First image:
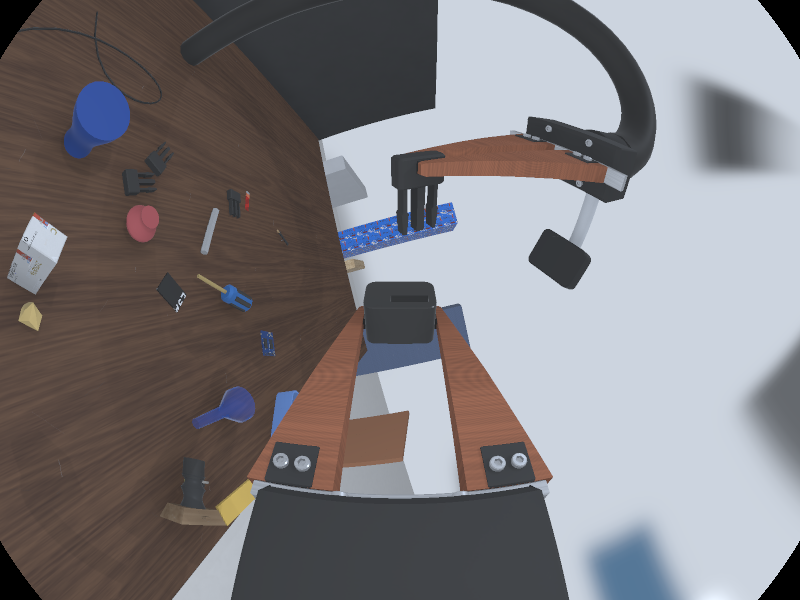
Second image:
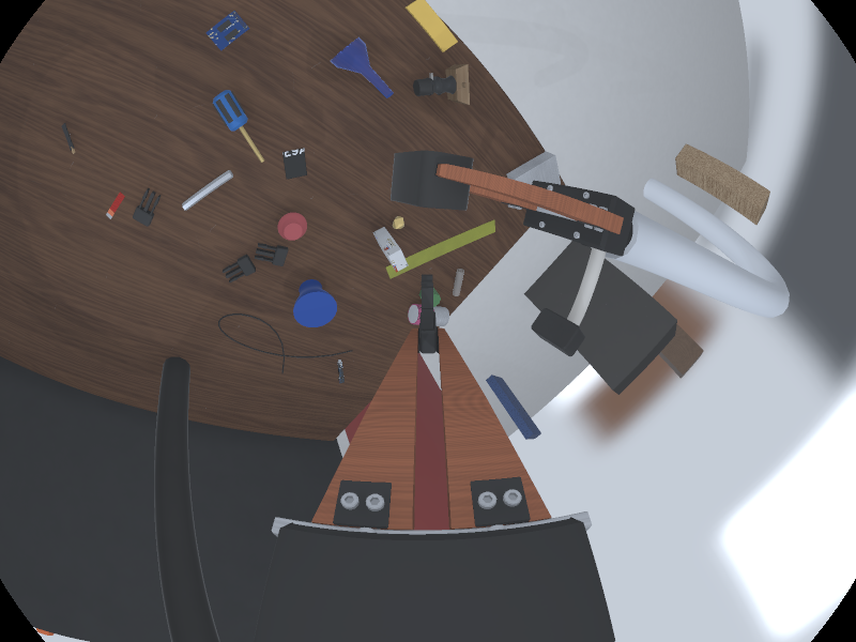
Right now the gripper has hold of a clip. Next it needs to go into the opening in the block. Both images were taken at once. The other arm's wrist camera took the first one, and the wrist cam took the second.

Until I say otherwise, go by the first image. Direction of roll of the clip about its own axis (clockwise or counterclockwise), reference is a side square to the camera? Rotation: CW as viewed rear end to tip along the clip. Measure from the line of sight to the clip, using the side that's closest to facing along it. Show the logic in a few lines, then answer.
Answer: Across its tip, its midline runs from (400, 233) to (432, 224)
Square to the camera, that would run from (398, 228) to (435, 229)
So it's rolled about 32° counterclockwise
=> Counterclockwise
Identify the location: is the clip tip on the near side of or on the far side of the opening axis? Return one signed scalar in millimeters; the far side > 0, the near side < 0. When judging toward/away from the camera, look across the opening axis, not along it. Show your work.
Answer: The first image: tip at (416, 228), opening at (409, 298)
The second image: tip at (427, 280), opening at (440, 206)
Let g be the gap along the axis, d the offset away from the first image's camera, and s the offset to the right in the first image
s ≈ 2.9 mm
In the first image it looks 35.3 mm out along the axis: 0.82 g + 0.57 d - 0.01 s = 35.3
In the second image it looks -2.5 mm across the axis (right is positive): -0.82 d + 0.57 s = -2.5
Solving: g = 39.6 mm, d = 5.1 mm
=> +5.1
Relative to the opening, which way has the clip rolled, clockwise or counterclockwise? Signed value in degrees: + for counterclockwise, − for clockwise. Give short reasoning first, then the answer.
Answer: Across its tip, its midline runs from (400, 233) to (432, 224)
Matched to the opening, that would run from (398, 228) to (435, 228)
So it's rolled about 29° counterclockwise
=> +29
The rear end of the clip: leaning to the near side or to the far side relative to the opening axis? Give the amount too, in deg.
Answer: Near side, 8 deg
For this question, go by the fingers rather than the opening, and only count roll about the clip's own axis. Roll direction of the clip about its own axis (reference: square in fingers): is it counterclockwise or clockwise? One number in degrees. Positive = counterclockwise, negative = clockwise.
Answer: 0
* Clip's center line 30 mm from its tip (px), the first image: (418, 171)
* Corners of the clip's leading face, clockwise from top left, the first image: (397, 230), (428, 222), (435, 227), (403, 235)
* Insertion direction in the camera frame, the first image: [0.00, 0.82, 0.57]
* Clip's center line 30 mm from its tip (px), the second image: (428, 329)
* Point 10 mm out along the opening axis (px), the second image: (438, 225)
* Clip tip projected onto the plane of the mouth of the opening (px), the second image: (435, 206)
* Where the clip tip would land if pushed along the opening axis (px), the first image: (414, 293)
